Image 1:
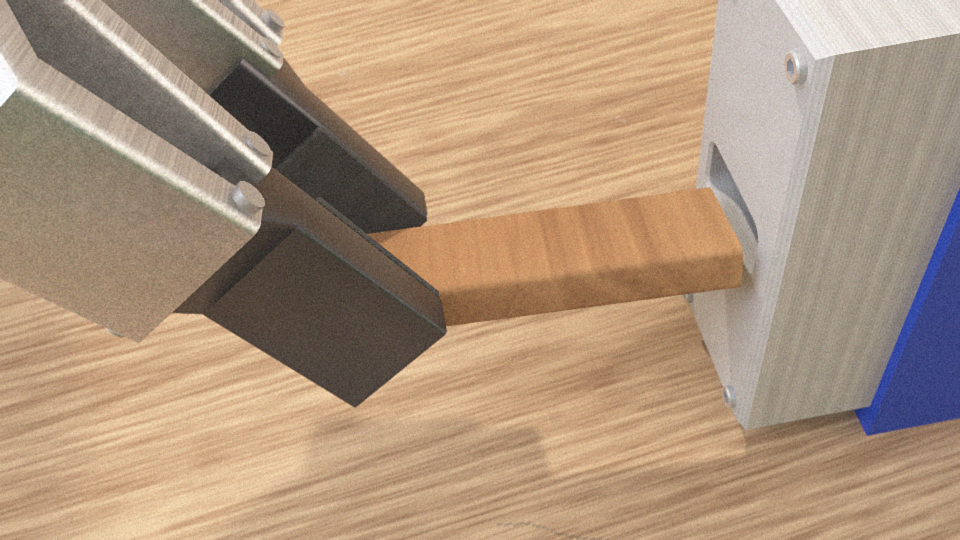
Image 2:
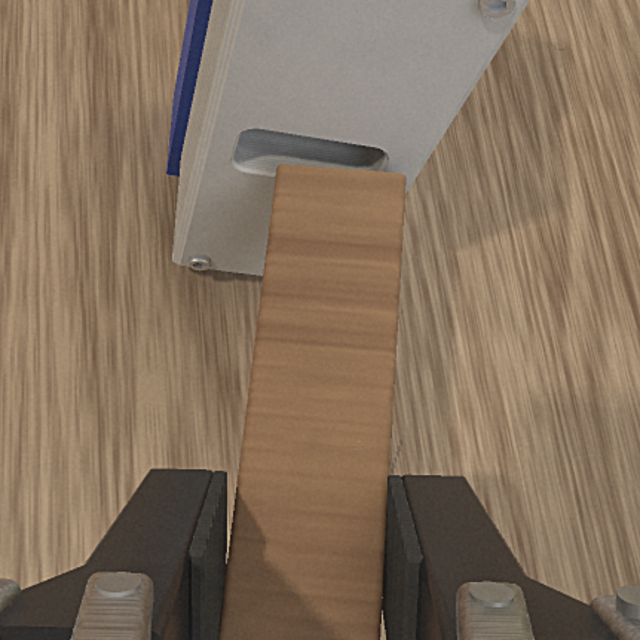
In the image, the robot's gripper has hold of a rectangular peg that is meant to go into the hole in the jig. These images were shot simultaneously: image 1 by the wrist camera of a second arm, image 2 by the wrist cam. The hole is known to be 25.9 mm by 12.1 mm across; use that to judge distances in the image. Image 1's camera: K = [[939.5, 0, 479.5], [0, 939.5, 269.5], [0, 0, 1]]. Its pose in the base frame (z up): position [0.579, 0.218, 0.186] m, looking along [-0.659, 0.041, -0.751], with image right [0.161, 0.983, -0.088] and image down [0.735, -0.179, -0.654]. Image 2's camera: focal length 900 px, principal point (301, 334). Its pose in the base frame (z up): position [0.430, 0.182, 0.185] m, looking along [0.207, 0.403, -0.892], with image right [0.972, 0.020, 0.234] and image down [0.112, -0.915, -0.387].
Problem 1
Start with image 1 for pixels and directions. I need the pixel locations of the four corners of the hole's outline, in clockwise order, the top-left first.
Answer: (711, 138), (758, 232), (749, 277), (705, 183)
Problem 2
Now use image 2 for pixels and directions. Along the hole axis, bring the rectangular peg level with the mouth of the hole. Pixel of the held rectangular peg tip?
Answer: (340, 168)
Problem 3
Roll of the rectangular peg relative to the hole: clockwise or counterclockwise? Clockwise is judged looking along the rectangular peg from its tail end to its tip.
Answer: Counterclockwise
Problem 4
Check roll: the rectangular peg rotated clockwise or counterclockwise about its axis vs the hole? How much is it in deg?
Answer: Counterclockwise, 14 degrees
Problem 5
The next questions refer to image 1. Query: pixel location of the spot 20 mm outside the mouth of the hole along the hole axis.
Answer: (627, 224)
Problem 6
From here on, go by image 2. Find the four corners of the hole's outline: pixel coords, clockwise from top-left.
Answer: (243, 128), (389, 152), (368, 189), (231, 168)
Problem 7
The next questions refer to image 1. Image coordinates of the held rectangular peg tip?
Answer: (724, 235)
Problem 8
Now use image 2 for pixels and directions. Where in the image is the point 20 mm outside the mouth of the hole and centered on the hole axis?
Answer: (307, 260)
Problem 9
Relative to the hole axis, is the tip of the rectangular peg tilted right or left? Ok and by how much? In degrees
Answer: Right, 4 degrees
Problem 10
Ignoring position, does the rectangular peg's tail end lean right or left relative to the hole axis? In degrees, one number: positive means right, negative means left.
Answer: -4
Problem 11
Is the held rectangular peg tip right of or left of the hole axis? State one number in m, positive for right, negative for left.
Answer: 0.0056
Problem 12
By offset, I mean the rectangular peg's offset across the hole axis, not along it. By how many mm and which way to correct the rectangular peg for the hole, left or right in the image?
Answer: 5.6 mm left
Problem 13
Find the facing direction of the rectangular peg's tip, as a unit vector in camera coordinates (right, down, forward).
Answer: [0.09, -0.91, 0.40]
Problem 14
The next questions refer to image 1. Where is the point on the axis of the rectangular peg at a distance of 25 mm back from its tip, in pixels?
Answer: (591, 253)
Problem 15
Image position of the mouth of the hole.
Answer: (730, 206)
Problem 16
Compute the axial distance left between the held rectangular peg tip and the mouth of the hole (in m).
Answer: 0.0030 m
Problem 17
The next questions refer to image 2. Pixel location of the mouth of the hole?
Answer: (309, 160)
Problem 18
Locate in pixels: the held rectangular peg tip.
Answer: (340, 182)
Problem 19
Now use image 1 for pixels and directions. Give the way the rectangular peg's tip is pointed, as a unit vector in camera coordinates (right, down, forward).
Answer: [0.99, -0.13, -0.02]
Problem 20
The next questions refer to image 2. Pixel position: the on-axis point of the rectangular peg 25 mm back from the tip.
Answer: (329, 309)
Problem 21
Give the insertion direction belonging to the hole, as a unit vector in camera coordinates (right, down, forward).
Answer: [0.02, -0.92, 0.40]
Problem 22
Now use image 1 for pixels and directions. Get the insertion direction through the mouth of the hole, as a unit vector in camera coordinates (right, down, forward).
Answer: [0.98, -0.18, 0.04]
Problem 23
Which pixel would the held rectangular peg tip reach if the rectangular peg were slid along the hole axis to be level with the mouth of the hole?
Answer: (740, 232)
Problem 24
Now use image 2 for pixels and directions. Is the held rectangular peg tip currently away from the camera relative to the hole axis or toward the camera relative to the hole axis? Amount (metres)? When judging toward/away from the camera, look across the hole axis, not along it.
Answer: Away, 0.0025 m
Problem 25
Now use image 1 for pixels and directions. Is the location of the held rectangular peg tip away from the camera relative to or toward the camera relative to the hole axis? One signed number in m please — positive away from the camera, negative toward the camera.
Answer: -0.0033
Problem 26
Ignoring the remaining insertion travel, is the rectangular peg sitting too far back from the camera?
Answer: No.
